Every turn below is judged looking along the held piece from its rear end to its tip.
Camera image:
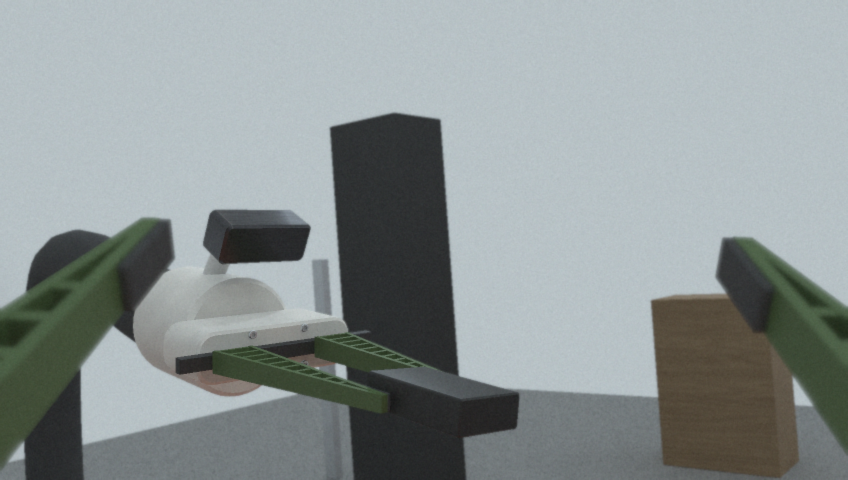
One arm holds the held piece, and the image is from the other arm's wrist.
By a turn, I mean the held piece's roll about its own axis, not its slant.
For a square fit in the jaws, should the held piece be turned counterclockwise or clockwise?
Clockwise
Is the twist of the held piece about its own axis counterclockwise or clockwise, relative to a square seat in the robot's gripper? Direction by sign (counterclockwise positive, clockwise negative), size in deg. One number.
5
